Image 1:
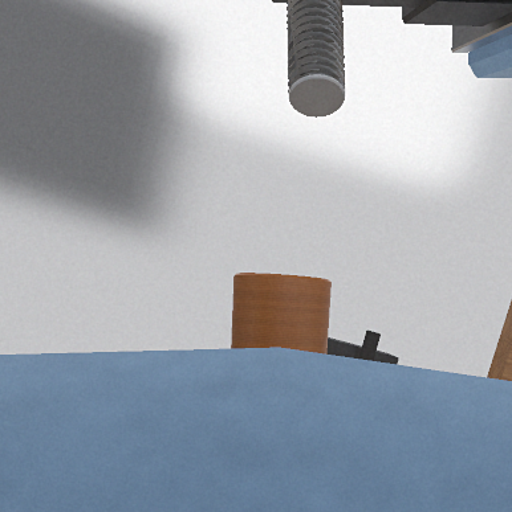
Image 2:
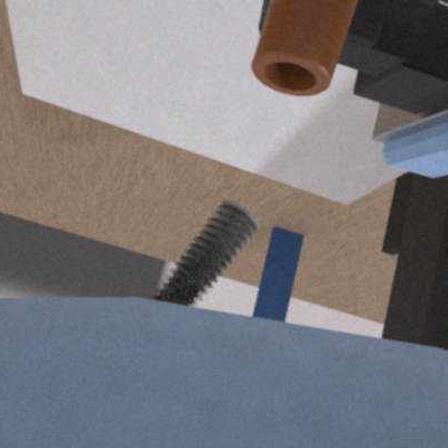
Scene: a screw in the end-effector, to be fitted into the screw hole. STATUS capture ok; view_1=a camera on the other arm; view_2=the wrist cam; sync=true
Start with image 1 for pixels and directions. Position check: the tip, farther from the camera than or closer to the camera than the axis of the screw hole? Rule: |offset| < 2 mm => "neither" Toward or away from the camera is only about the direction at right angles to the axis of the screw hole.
farther
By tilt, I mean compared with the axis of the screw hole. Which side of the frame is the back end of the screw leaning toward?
Left
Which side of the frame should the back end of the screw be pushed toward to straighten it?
Right
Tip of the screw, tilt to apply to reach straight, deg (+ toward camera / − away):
-21°
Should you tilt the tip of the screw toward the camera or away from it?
away
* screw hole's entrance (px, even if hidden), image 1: [283, 277]
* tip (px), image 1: [316, 98]
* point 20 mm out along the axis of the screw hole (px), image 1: [289, 155]
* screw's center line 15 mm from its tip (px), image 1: [315, 24]
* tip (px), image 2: [242, 213]
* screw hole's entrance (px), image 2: [289, 77]
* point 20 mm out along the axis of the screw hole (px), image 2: [259, 172]
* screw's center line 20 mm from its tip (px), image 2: [181, 290]
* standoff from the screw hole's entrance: 30.1 mm
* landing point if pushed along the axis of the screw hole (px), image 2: [289, 64]
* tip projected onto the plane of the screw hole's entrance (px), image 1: [306, 279]
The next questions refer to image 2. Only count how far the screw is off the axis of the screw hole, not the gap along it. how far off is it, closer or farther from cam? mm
closer, 4.7 mm
